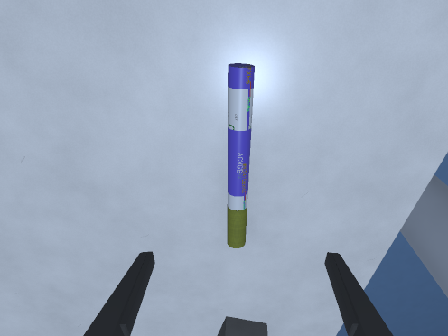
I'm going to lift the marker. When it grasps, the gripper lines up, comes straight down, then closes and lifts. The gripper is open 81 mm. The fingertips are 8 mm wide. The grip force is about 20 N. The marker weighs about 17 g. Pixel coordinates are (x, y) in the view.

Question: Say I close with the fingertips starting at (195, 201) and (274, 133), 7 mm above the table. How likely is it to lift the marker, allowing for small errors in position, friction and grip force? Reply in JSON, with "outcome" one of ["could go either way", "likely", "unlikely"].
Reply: {"outcome": "could go either way"}
